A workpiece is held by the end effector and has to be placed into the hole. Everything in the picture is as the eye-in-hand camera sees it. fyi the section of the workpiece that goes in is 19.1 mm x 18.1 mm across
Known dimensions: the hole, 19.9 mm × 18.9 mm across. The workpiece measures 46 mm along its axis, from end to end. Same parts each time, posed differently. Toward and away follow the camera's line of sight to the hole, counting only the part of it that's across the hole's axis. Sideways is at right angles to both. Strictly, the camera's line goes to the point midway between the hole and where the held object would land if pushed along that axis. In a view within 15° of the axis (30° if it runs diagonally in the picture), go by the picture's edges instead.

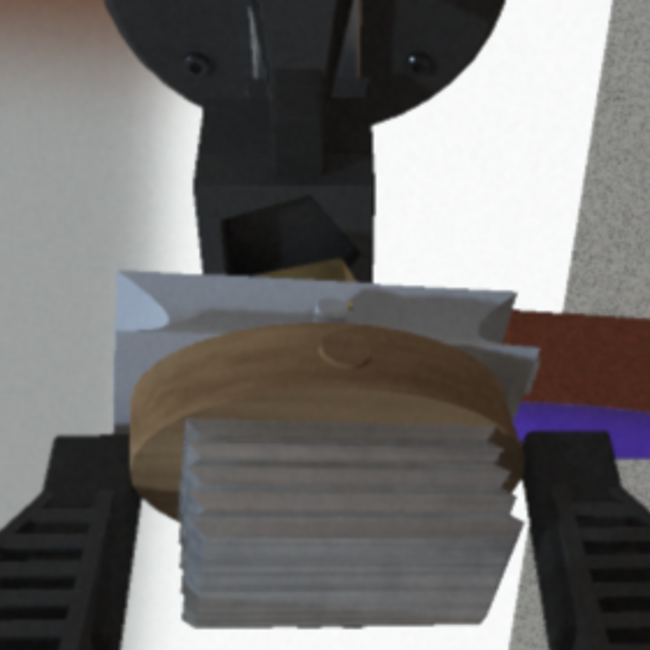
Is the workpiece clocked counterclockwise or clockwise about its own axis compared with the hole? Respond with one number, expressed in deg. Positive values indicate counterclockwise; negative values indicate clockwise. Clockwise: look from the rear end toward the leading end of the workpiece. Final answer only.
-9
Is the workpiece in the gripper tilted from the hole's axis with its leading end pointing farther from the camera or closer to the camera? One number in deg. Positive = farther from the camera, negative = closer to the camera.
+1
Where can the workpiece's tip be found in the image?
(307, 312)

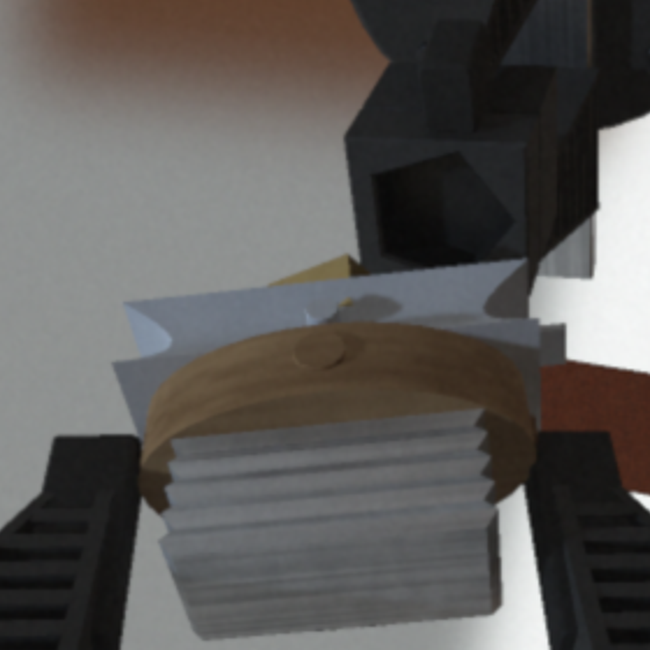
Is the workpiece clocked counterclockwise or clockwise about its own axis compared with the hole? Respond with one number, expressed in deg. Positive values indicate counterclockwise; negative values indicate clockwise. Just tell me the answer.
0
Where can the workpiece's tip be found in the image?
(334, 310)

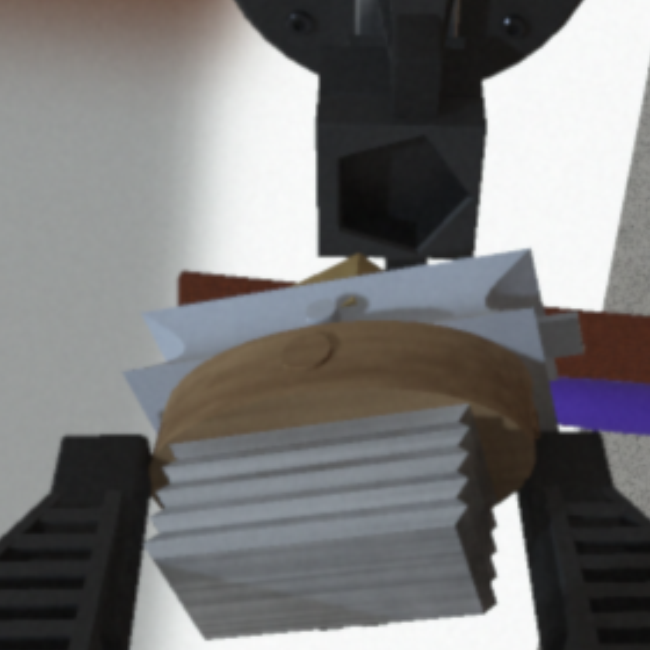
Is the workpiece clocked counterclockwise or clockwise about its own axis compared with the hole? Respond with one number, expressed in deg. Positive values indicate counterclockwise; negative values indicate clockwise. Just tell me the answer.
+16
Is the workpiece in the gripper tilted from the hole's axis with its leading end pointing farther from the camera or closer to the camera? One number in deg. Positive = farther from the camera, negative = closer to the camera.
0
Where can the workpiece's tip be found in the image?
(356, 309)

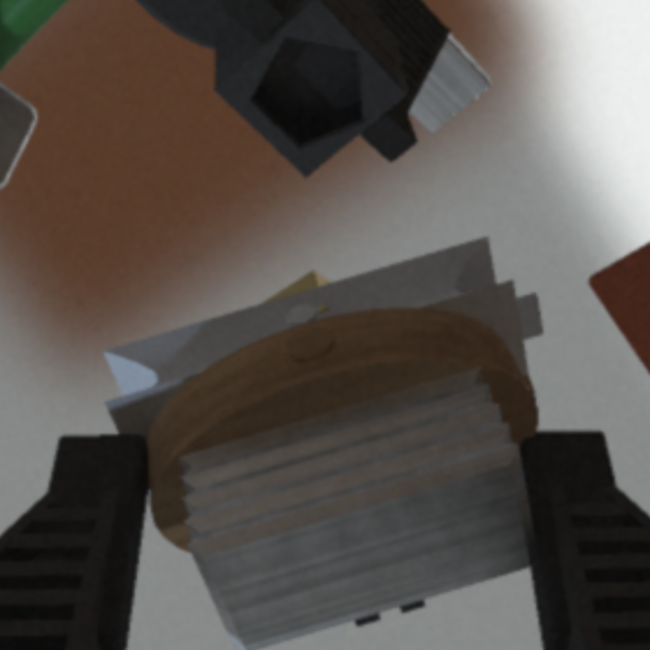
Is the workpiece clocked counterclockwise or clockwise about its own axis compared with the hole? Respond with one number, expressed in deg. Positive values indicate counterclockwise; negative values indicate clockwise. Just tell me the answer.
-28
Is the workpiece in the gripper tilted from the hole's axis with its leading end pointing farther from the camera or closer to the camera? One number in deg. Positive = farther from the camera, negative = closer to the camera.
+5
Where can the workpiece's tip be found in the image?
(308, 332)

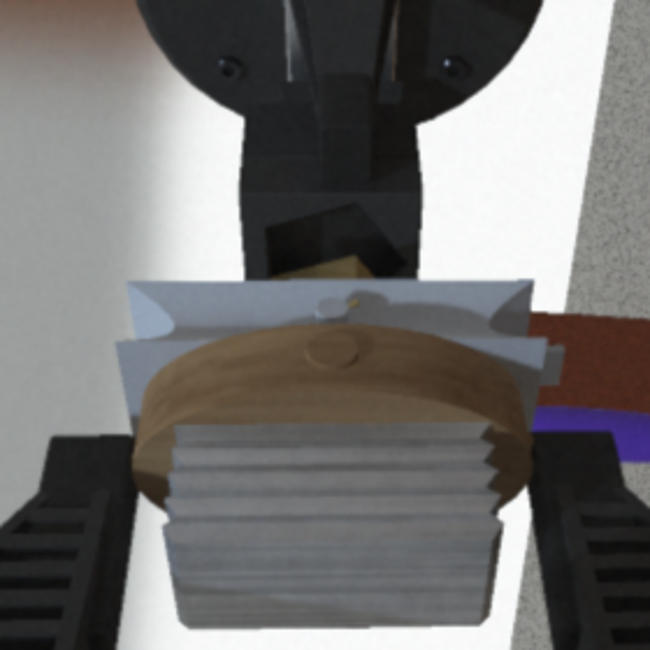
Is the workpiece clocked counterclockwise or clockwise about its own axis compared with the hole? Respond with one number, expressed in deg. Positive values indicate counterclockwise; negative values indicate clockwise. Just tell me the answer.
0
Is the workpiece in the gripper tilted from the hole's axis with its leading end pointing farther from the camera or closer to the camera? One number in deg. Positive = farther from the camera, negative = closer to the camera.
0
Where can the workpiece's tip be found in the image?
(332, 310)

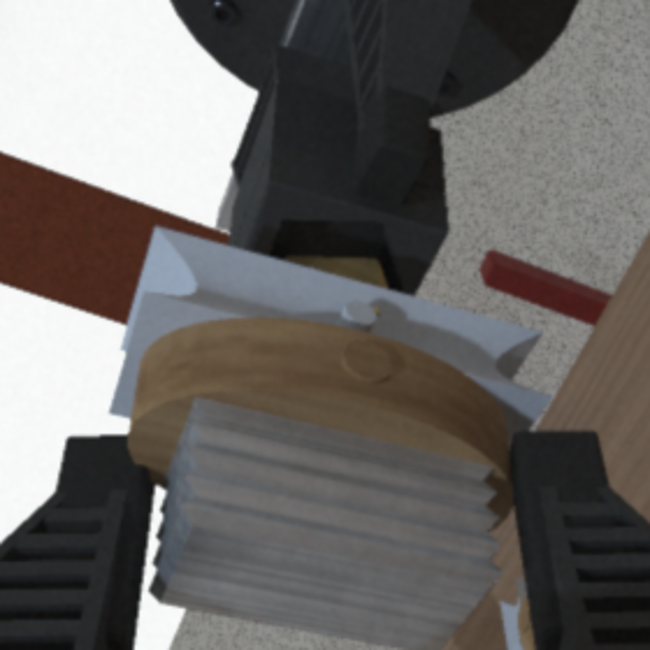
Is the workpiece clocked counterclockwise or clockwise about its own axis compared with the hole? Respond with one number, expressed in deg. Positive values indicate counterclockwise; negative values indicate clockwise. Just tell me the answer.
0
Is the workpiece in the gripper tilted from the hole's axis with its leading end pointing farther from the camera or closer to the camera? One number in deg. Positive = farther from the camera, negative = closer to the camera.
0
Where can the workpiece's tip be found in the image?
(331, 301)

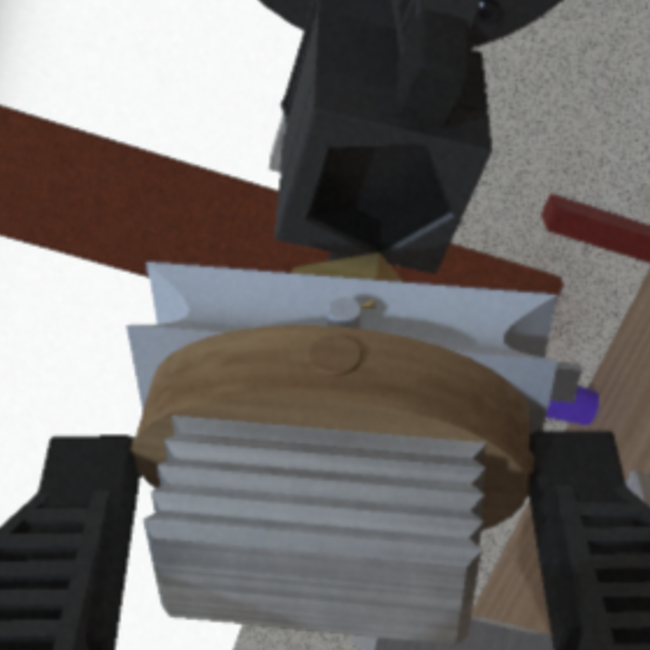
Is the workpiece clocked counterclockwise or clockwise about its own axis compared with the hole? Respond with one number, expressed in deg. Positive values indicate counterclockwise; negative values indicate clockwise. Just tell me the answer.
+15
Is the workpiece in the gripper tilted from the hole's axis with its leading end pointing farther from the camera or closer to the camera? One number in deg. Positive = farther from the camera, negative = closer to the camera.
+3
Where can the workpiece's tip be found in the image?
(355, 303)
